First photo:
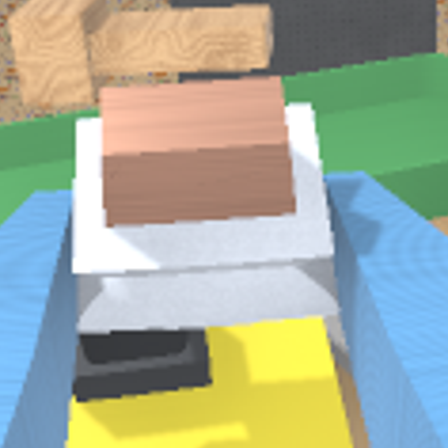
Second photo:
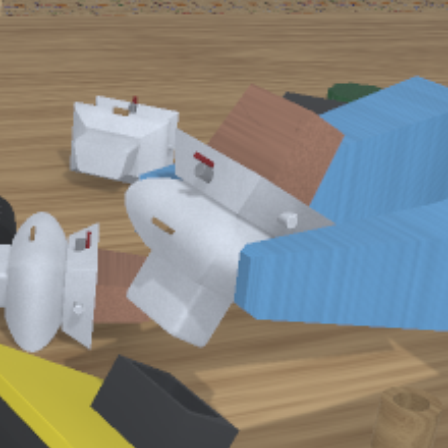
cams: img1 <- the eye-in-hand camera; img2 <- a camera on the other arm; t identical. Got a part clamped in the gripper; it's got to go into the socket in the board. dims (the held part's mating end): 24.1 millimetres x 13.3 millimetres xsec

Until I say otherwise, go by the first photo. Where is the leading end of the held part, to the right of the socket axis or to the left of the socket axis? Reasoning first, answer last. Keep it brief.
Leading end at (207, 296), socket at (133, 329)
Gap along the axis ≈ 10.7 mm
Pushed straight in, it lands at (209, 320)
Its miss has a component of 76.8 px to the right
Scale that way ≈ 5.02 px/mm
Offset = 76.8 / 5.02 = 15.3 mm
Answer: right
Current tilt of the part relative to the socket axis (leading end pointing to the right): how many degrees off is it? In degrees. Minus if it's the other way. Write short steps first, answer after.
Leading end at (207, 296)
50 mm back along its center line: (195, 147)
If it were straight, that would be at (197, 137)
The difference has a component of 3.7 px to the left
At about 7.02 px/mm, that's 3.7 / 7.02 = 0.5 mm
Its tail end leans asin(0.5 / 50) = 1° that way, so its leading end points to the right
Answer: 1
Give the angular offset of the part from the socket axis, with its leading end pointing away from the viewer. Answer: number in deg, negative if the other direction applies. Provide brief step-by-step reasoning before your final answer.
Leading end at (207, 296)
50 mm back along its center line: (195, 147)
If it were straight, that would be at (197, 137)
The difference has a component of 10.0 px toward the viewer
At about 5.64 px/mm, that's 10.0 / 5.64 = 1.8 mm
Its tail end leans asin(1.8 / 50) = 2° that way, so its leading end points away from the viewer
Answer: 2
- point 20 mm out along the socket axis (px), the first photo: (121, 282)
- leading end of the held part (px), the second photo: (165, 323)
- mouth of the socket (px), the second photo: (178, 391)
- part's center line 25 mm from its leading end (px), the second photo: (221, 232)
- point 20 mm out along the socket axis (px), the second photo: (221, 316)
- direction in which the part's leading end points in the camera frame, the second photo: [-0.51, 0.84, 0.17]
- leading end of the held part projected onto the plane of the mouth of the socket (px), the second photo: (144, 362)
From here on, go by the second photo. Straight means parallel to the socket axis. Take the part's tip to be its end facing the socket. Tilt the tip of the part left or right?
Right
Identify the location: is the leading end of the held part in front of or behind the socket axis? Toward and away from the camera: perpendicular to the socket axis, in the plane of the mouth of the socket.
behind
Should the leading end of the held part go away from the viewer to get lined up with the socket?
no
